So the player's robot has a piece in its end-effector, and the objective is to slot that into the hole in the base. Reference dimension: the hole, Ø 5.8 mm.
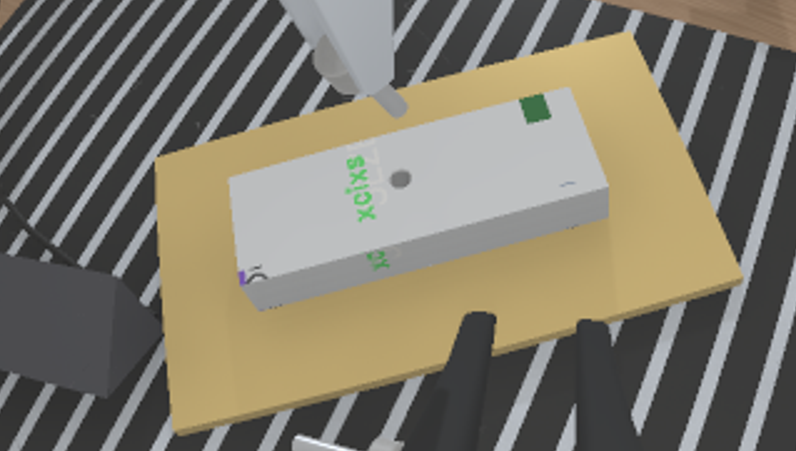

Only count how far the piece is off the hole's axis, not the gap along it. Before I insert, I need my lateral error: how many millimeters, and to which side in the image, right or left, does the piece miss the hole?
5.1 mm, right
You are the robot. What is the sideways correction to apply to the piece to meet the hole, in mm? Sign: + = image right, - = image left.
-5.1 mm
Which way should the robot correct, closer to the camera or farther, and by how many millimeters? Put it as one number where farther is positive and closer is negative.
-2.2 mm
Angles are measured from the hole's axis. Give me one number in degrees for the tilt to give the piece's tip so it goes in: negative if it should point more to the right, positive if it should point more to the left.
+17.2°
